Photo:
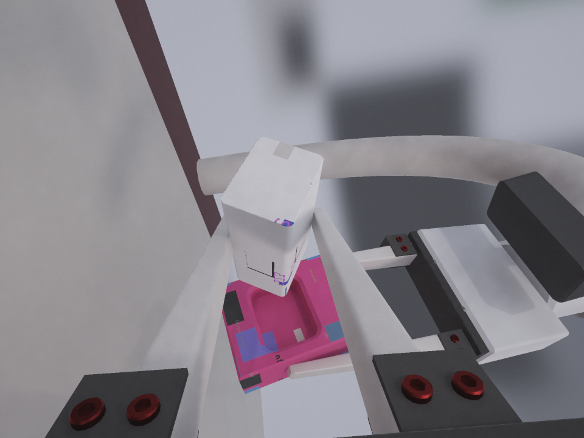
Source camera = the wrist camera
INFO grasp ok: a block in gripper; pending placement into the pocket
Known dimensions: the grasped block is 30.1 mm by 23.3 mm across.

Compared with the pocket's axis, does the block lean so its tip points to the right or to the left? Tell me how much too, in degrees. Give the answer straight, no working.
2° left

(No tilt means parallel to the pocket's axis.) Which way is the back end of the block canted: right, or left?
It's canted right.

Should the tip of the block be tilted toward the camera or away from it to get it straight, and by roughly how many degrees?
Toward the camera, 6°

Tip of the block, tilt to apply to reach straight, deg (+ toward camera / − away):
6°

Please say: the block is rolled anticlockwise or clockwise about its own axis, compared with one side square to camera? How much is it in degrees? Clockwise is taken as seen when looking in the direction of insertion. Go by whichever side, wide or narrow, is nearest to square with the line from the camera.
23° clockwise

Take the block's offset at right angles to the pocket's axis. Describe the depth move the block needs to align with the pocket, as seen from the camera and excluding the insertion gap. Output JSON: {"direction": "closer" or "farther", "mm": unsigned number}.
{"direction": "closer", "mm": 9}

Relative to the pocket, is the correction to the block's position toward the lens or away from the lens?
Toward the lens

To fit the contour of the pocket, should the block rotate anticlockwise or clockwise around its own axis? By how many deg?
42° anticlockwise

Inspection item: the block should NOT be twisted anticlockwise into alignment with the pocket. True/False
False

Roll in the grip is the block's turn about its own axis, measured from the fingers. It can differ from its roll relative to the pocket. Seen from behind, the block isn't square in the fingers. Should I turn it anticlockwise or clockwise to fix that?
anticlockwise

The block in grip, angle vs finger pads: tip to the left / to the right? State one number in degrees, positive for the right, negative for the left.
-2
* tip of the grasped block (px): [273, 259]
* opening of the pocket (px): [282, 310]
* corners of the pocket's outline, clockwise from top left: [247, 290], [296, 274], [320, 332], [267, 352]
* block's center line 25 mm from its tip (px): [274, 231]
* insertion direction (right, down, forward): [-0.01, 0.62, 0.78]
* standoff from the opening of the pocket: 37 mm
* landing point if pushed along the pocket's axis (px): [275, 295]
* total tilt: 6°
